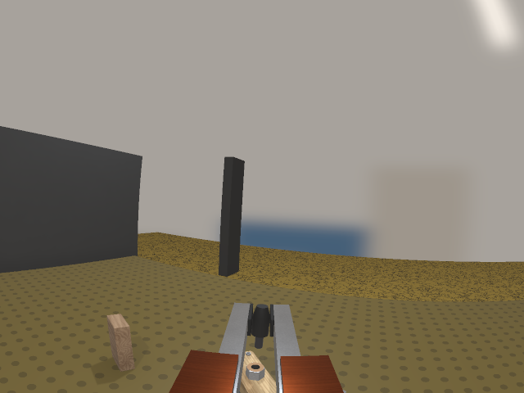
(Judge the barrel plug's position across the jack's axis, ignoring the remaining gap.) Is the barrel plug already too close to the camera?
No

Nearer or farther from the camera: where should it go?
nearer

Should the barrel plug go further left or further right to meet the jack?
left

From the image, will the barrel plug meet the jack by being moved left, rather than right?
Yes
